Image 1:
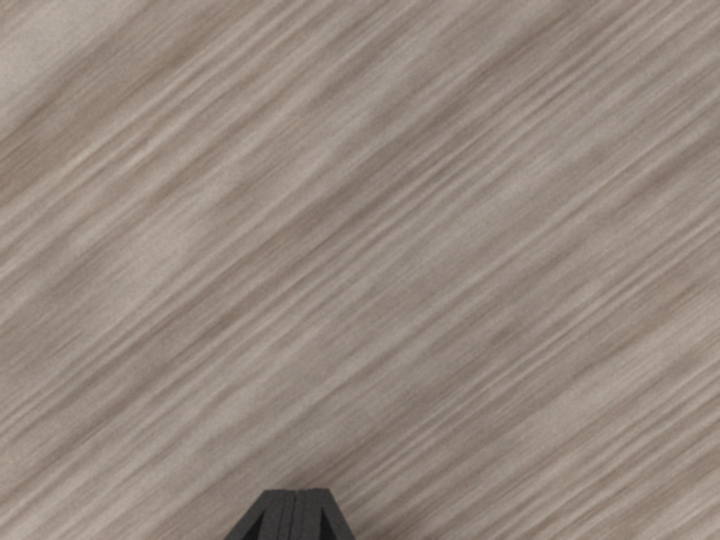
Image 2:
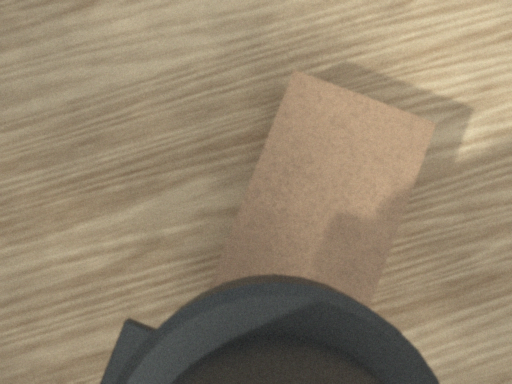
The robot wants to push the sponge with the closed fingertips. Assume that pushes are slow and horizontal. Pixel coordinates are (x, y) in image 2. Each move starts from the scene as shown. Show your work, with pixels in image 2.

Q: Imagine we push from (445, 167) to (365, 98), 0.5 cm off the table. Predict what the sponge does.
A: Center of mass: (319, 206)
Looking along the push, its line passes 5.6 cm right of the center of mass.
Pushing on the right turns it counterclockwise.
Answer: It slides, and turns counterclockwise by about 30° (seen from above).

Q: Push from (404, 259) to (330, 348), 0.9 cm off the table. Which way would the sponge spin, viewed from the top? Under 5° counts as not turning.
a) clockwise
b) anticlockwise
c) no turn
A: Center of mass: (319, 206)
Looking along the push, its line passes 4.7 cm left of the center of mass.
Pushing on the left turns it clockwise.
Answer: a

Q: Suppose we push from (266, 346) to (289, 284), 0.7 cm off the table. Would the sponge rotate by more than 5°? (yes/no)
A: Center of mass: (319, 206)
The line of the push goes through the center of mass.
That leaves almost no lever to turn it.
Answer: no
